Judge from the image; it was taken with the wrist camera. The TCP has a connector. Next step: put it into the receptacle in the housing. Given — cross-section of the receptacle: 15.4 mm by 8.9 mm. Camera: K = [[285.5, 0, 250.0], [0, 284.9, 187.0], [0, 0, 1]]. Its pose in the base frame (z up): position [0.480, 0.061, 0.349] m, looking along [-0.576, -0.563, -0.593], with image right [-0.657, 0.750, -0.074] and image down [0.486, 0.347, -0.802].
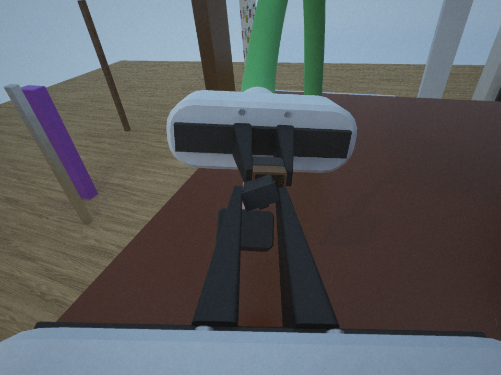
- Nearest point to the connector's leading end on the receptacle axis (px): (269, 185)
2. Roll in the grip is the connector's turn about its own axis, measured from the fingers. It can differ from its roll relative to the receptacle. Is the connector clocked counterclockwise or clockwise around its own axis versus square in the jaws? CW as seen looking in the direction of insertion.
Counterclockwise
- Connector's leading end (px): (259, 185)
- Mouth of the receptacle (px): (269, 182)
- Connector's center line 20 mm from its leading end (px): (260, 197)
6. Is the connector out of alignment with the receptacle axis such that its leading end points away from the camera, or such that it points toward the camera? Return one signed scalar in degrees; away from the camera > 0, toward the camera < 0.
10
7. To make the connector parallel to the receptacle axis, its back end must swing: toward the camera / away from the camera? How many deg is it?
Away, 10°
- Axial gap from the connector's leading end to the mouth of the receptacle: 3.5 mm
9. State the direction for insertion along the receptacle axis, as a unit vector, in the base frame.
[-0.72, -0.67, -0.18]
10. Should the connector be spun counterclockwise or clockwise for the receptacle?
Clockwise
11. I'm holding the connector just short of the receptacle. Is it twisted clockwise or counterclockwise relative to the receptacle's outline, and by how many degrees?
Counterclockwise, 22 degrees.
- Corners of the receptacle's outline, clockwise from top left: (255, 173), (284, 175), (282, 190), (254, 189)
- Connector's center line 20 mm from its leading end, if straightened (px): (261, 204)
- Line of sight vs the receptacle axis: 26°
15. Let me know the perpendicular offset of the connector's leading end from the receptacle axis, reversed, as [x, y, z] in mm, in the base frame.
[-3.6, 4.0, -0.2]
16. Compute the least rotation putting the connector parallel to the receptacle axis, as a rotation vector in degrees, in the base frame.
[-7, 7, 1]
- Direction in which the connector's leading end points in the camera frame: [0.01, -0.28, 0.96]
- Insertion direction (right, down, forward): [-0.01, -0.44, 0.90]
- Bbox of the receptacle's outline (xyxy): [254, 173, 284, 190]
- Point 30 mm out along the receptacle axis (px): (274, 211)
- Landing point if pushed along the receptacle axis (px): (259, 182)
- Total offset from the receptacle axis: 5.4 mm
